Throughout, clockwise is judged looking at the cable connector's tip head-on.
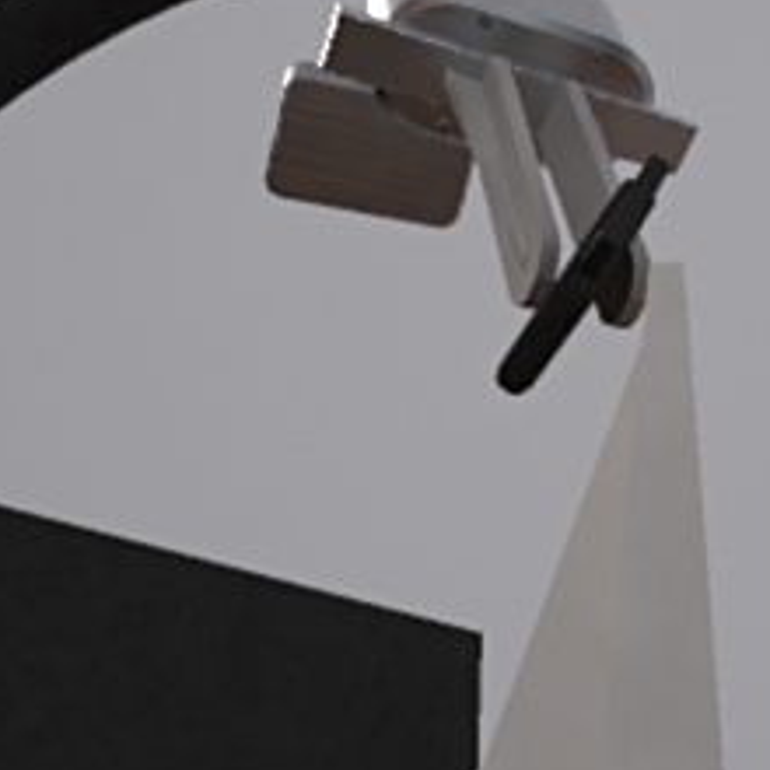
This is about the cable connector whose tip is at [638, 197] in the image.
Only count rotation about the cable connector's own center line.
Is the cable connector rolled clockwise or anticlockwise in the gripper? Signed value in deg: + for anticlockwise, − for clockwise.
-28

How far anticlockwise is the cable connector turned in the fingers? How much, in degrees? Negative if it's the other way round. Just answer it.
-28

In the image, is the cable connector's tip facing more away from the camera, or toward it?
Toward
